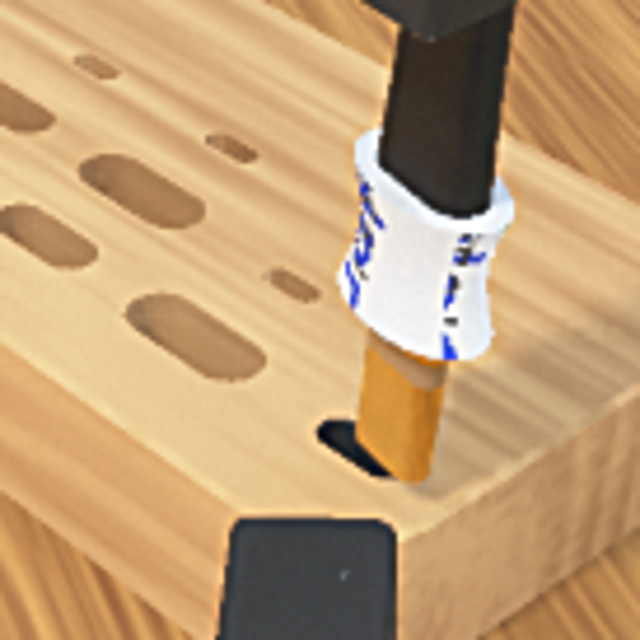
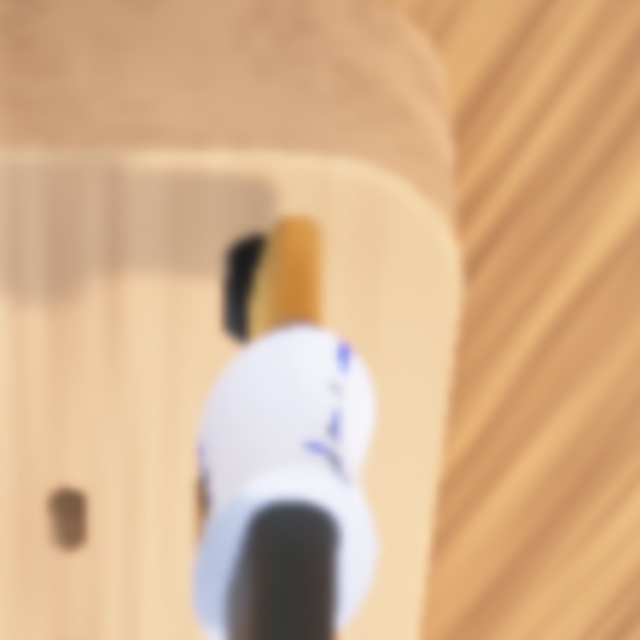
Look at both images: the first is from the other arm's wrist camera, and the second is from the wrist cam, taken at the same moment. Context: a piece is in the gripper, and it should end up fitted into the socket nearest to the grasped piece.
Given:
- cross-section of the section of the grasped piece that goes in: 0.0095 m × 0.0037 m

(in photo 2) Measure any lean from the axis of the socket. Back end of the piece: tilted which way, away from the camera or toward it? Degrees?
Toward the camera, 2.1°
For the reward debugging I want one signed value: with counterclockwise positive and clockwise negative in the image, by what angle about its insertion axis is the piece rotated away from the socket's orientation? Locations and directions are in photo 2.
-9.8°
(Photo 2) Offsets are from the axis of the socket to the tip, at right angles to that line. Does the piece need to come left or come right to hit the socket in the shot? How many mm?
Left, 2.1 mm
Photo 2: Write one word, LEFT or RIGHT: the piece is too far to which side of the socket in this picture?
RIGHT
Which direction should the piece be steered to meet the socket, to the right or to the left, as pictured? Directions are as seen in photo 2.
It should be steered to the left.
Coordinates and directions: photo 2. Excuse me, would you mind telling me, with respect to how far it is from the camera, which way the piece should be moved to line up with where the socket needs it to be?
Farther from the camera
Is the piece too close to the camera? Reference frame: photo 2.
Yes.
